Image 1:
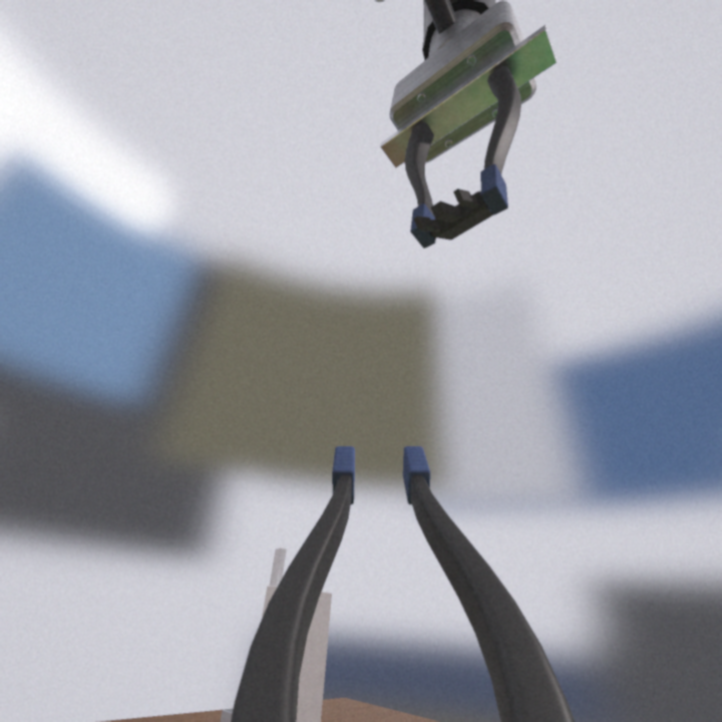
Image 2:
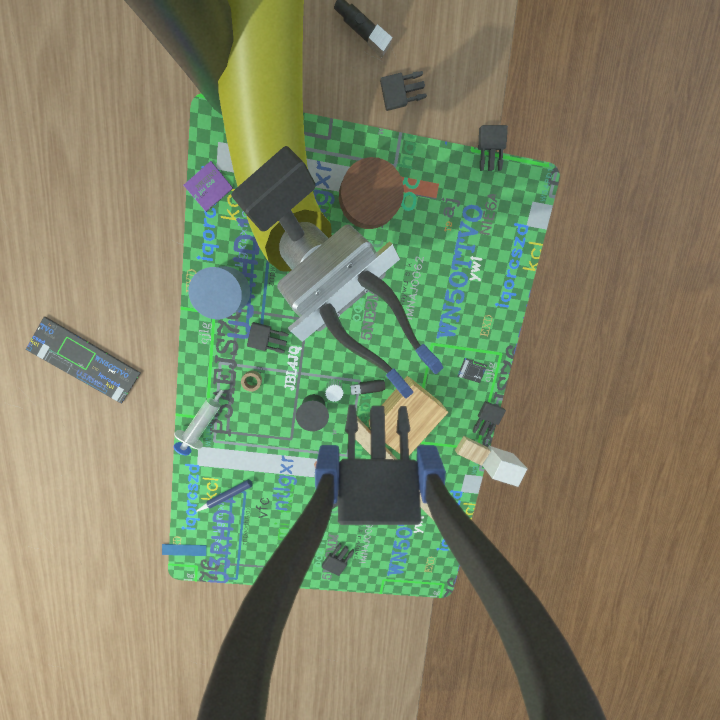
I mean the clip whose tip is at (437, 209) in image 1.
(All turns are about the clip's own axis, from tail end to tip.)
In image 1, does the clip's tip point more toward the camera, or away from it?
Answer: toward
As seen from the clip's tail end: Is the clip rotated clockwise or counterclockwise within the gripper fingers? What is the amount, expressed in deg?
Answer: 6 deg clockwise
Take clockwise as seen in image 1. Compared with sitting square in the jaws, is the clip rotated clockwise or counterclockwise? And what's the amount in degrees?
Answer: 6 deg counterclockwise
